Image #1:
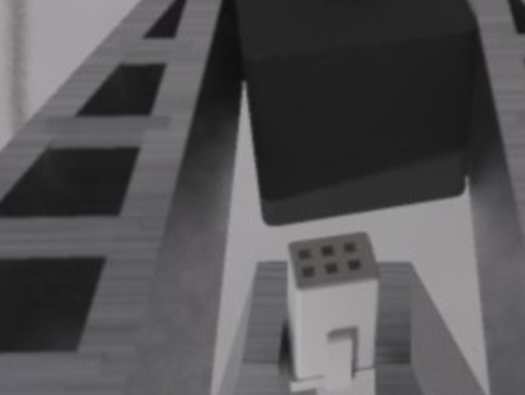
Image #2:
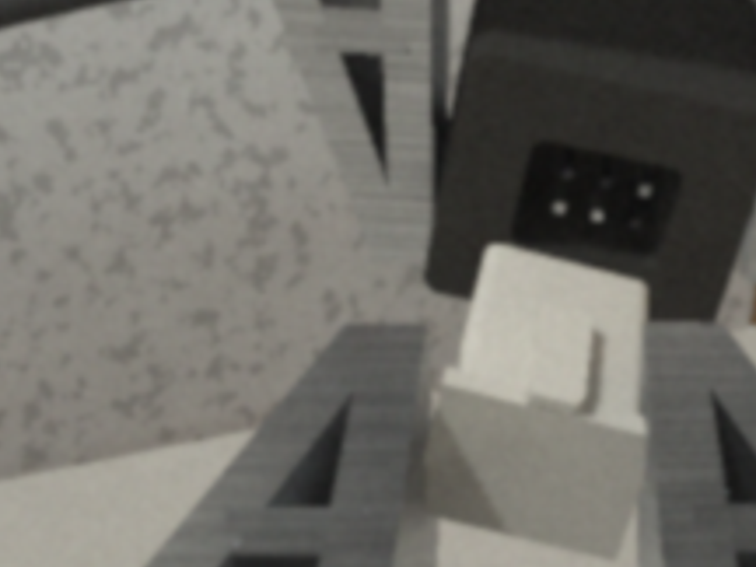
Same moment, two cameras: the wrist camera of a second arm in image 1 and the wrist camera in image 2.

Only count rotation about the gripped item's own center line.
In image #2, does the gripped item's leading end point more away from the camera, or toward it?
away

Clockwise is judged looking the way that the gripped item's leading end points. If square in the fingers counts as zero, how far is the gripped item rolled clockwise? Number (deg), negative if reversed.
15

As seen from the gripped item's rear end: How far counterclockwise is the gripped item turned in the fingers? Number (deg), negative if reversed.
-15
